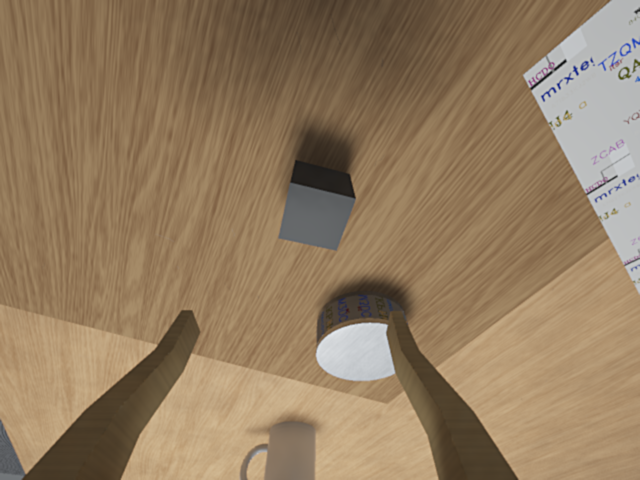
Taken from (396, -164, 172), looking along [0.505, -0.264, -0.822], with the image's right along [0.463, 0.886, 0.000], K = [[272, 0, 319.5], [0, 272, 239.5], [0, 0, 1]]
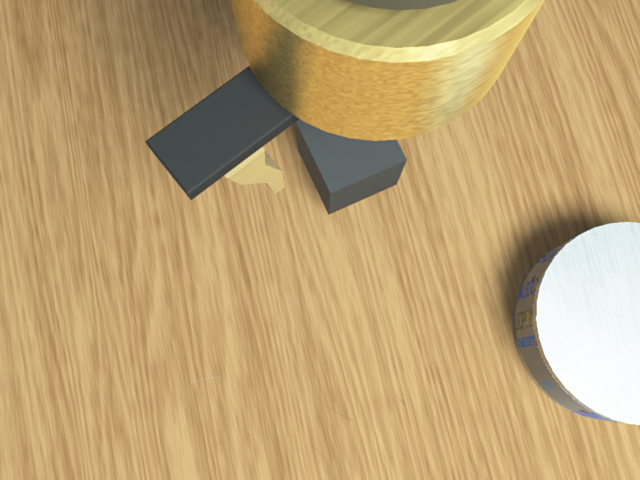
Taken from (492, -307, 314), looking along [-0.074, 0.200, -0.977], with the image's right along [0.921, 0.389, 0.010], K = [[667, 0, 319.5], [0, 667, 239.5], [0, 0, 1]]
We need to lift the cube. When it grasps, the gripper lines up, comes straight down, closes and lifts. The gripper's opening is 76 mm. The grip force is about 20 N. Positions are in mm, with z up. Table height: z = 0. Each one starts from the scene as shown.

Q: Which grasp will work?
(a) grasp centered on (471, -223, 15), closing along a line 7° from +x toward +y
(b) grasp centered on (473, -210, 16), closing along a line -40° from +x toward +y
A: (b)

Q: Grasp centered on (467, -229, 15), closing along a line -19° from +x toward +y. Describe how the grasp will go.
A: It slips out as the fingers close.

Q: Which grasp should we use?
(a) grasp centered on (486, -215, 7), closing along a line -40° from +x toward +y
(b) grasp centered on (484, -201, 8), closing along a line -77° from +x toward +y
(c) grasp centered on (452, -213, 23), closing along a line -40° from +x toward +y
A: (c)

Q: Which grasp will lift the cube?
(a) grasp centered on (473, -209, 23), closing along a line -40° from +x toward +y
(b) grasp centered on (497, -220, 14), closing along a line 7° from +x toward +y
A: (a)
